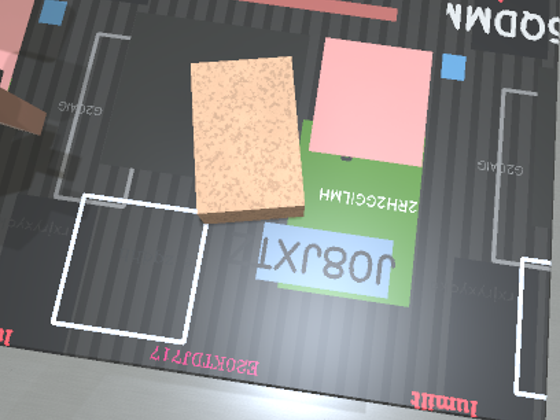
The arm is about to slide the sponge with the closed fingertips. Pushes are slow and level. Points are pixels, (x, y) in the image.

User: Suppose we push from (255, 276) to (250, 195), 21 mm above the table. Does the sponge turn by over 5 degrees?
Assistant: No.
